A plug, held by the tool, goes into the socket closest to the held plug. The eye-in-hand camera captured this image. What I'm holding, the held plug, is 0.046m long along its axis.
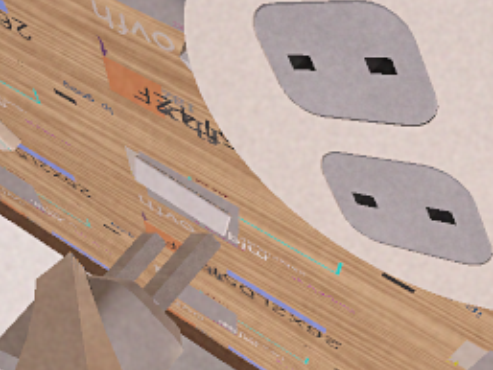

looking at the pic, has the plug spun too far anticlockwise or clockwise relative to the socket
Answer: anticlockwise
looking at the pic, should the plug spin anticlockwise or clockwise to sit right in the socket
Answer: clockwise
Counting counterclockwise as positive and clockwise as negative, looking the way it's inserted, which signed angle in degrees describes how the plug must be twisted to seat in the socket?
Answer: -17°
